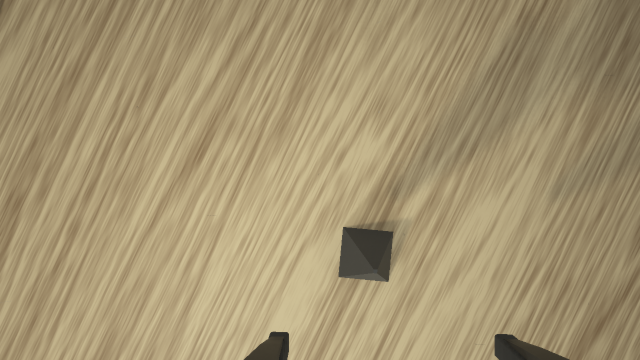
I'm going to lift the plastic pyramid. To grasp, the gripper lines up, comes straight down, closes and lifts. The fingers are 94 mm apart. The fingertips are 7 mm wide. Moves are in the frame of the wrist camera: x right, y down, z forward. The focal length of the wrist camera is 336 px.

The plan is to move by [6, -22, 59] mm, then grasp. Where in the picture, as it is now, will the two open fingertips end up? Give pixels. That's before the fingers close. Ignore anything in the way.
[306, 262] and [454, 264]

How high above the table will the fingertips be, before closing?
52 mm

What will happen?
The fingers miss it, and close on air.

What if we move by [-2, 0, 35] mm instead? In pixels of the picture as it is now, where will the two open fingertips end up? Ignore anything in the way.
[290, 312] and [457, 314]

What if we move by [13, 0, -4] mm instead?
[317, 346] and [527, 349]

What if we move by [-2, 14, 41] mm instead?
[292, 332] and [454, 334]

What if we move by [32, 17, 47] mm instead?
[348, 332] and [506, 334]

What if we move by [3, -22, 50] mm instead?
[301, 266] and [455, 267]

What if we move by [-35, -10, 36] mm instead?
[233, 294] and [398, 295]
